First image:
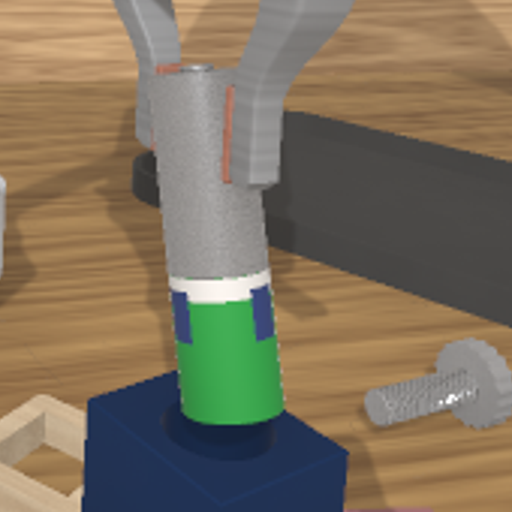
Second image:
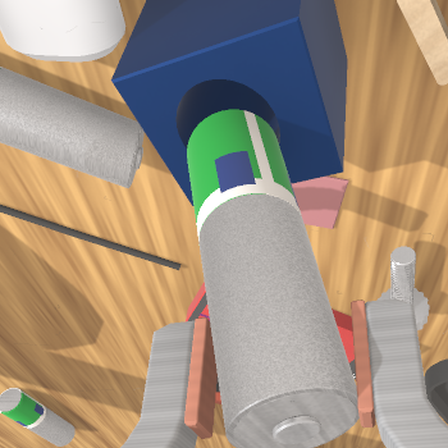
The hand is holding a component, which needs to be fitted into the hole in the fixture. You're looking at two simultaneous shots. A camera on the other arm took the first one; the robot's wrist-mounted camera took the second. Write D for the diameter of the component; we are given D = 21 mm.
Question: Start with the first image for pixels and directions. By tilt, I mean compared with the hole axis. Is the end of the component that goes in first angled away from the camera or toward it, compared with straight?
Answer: toward
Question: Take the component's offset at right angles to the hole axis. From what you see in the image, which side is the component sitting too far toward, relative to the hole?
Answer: The right
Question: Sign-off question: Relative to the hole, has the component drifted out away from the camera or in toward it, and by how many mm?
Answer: Out away from the camera, 2.7 mm
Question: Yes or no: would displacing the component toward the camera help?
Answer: Yes
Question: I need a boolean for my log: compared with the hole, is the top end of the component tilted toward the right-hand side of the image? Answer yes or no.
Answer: no
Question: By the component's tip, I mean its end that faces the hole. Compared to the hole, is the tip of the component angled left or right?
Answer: Right.
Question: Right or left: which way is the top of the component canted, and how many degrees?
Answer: Left, 10.6 degrees
